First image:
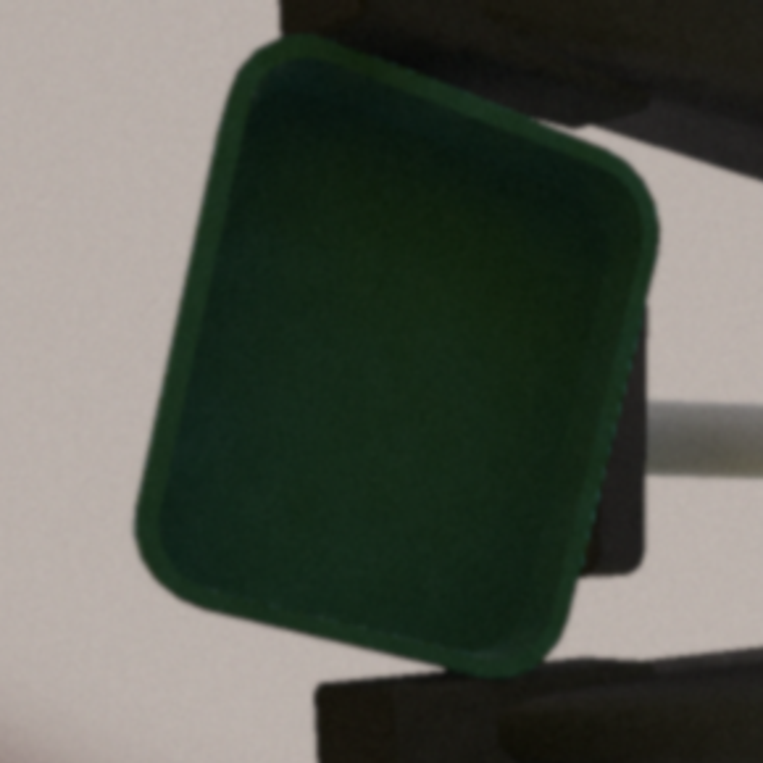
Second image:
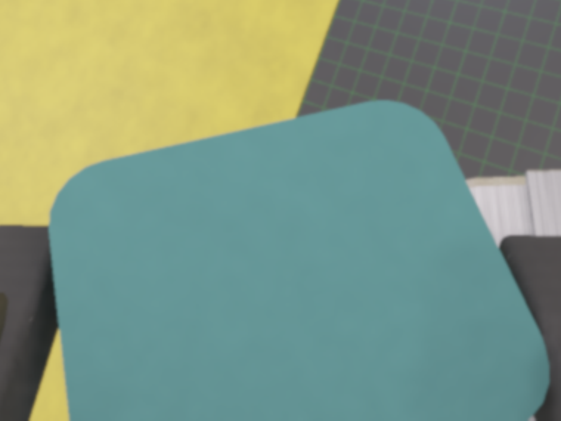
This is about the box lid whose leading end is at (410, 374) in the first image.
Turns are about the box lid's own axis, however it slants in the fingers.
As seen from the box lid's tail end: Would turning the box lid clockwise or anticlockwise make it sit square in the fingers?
clockwise
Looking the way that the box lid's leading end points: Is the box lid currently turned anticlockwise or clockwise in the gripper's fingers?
anticlockwise
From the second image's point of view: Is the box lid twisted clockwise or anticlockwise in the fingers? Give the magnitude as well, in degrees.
16° anticlockwise
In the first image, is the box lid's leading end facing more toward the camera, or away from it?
toward
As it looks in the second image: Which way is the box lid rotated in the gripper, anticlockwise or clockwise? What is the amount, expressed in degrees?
16° anticlockwise
